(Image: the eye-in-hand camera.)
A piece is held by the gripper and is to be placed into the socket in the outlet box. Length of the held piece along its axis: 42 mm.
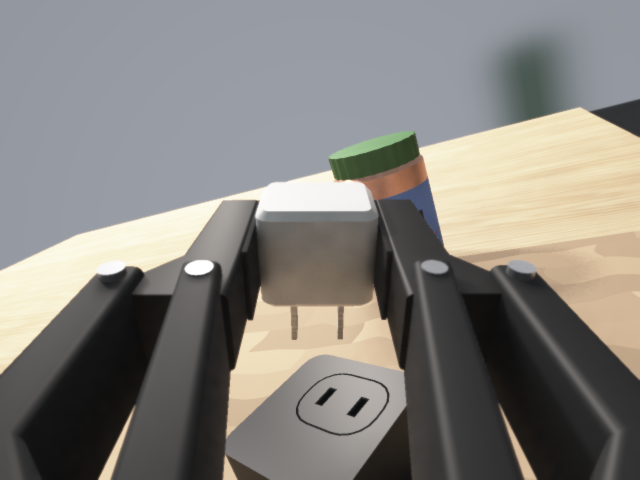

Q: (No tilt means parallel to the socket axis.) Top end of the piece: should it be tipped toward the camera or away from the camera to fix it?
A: away
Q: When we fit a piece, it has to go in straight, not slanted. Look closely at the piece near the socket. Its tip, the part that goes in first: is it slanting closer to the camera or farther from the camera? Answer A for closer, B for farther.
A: B
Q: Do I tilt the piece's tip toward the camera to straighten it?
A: Yes.
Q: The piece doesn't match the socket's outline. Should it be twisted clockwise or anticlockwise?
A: clockwise
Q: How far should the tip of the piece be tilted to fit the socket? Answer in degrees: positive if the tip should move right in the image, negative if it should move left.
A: +15°
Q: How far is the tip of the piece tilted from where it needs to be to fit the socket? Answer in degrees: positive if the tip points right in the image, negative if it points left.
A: -15°
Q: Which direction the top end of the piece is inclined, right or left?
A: It is inclined to the right.
